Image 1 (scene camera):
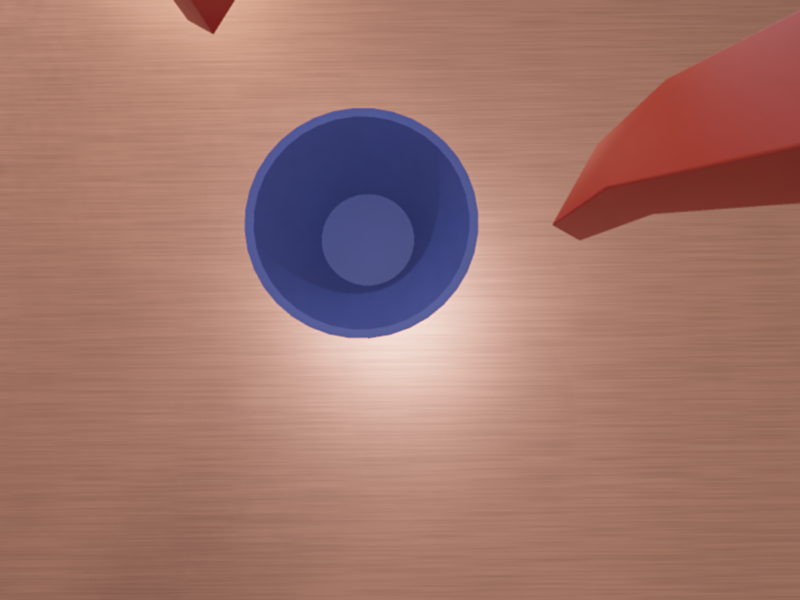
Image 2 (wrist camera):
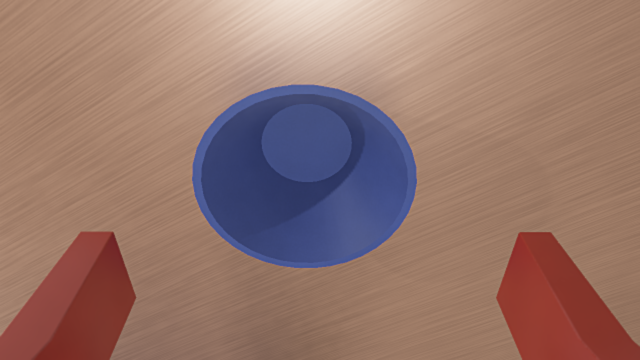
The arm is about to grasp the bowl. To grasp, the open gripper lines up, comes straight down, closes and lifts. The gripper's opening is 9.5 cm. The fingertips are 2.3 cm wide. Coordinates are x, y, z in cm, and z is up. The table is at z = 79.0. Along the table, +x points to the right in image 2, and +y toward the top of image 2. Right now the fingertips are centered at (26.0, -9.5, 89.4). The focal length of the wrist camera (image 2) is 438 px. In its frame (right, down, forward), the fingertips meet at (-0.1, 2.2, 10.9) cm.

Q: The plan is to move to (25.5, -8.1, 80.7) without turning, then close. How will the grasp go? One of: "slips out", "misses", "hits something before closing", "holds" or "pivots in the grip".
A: slips out
